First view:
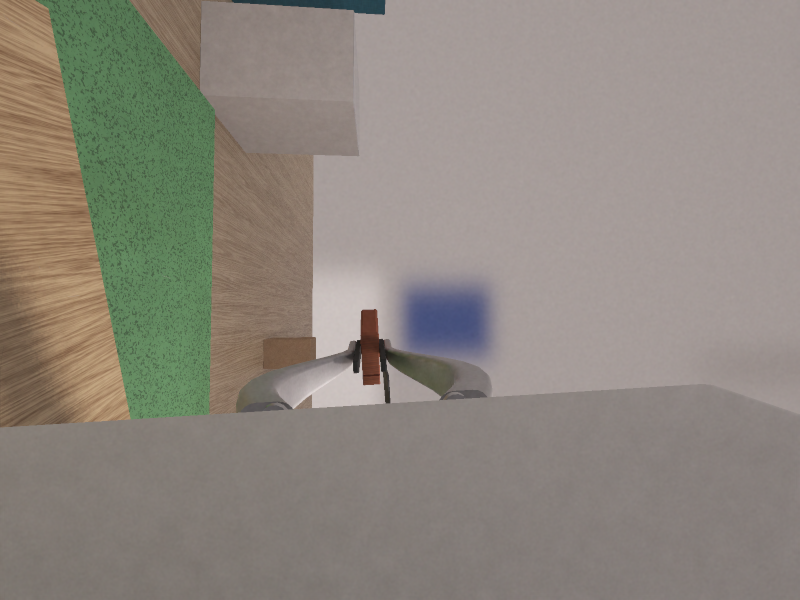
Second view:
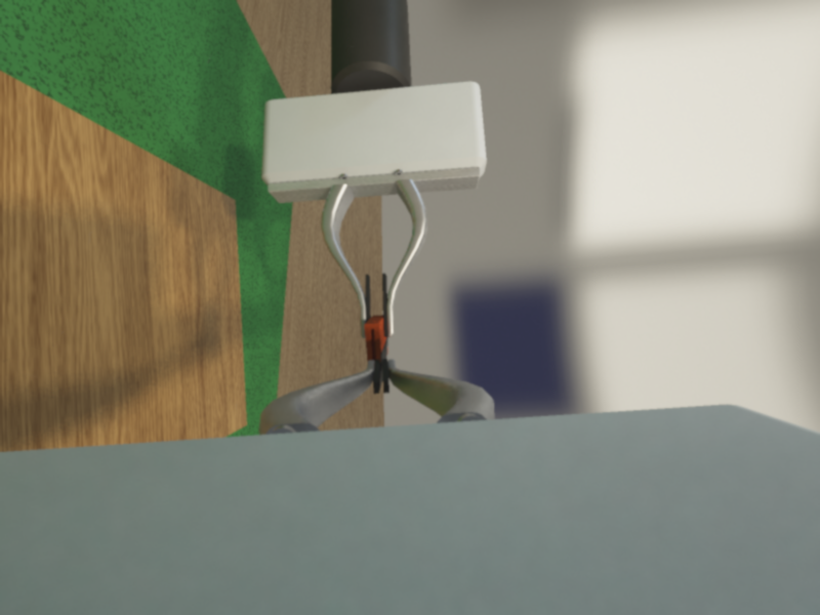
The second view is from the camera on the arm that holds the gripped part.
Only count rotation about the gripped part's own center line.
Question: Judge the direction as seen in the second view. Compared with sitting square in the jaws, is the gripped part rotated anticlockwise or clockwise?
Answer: Clockwise
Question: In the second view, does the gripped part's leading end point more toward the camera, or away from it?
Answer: Away
